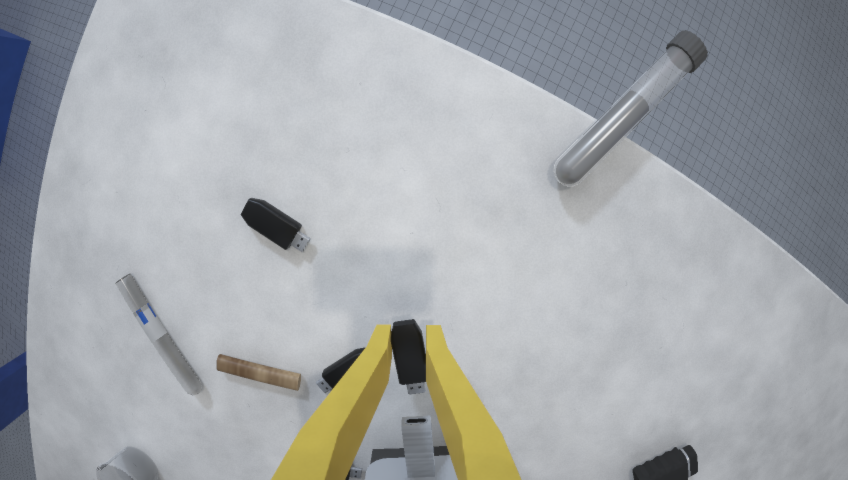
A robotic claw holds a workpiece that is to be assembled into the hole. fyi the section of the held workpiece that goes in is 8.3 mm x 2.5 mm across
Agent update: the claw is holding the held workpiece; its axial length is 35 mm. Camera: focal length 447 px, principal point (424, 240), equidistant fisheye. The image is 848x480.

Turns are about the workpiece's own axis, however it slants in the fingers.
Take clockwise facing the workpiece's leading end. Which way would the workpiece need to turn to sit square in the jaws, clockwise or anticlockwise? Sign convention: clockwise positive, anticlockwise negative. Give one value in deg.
0
